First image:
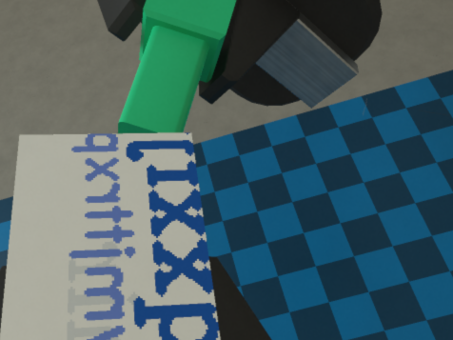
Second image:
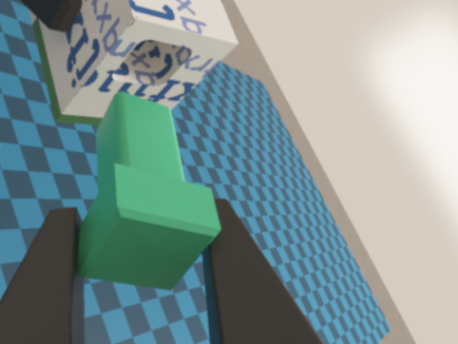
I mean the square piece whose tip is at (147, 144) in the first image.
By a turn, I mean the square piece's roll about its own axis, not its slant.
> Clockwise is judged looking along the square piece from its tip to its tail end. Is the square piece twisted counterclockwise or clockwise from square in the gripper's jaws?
counterclockwise

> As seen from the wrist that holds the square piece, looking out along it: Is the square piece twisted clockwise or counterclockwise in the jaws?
clockwise

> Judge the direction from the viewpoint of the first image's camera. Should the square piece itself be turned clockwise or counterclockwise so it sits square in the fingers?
clockwise

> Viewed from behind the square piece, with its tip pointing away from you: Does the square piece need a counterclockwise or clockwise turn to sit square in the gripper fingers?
counterclockwise

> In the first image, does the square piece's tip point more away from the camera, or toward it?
toward
